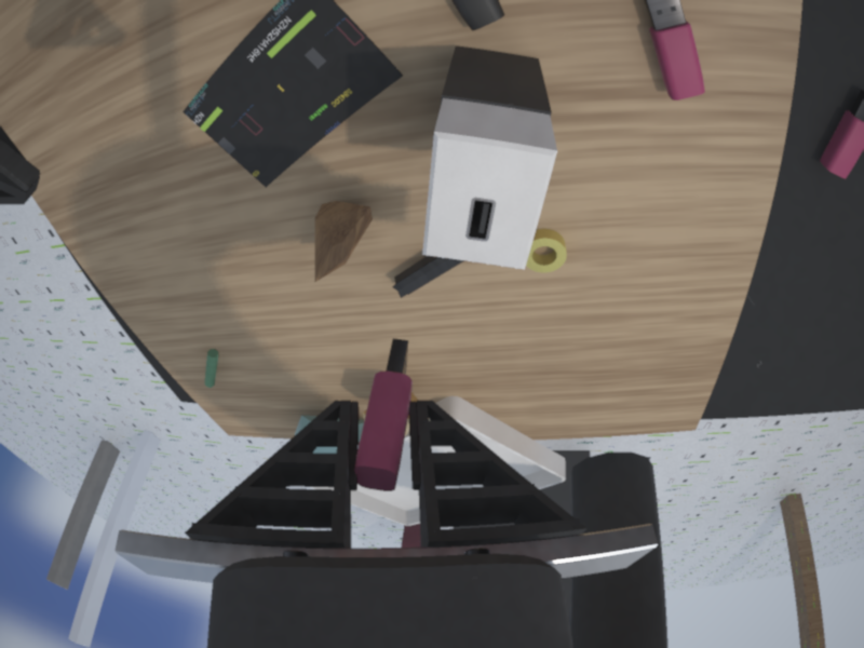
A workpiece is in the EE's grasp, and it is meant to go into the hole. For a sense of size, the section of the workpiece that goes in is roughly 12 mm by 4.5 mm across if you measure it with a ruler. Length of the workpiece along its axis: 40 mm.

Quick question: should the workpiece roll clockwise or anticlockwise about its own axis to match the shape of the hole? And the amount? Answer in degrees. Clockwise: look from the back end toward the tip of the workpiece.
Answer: 1° clockwise

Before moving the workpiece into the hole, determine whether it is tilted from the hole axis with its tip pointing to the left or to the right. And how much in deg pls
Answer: 0°

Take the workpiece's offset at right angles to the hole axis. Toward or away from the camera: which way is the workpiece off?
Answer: Away from the camera

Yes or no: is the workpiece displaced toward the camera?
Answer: No

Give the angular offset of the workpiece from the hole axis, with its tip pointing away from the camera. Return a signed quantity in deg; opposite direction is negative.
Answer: 0

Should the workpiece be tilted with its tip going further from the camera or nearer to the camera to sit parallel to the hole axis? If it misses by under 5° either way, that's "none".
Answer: none

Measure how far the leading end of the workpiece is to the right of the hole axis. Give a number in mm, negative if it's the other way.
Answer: -16.3

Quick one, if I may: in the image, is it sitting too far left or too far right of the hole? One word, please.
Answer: left
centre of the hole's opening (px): (480, 220)
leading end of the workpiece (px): (400, 351)
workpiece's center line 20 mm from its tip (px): (388, 411)
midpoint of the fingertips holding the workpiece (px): (383, 404)
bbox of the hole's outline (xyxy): [468, 199, 493, 239]
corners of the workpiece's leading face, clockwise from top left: (392, 337), (408, 339), (407, 365), (392, 363)
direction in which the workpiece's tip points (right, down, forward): [0.11, -0.74, 0.66]
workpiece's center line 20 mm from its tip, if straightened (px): (388, 411)
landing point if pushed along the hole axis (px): (410, 303)
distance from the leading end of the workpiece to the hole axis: 38.9 mm
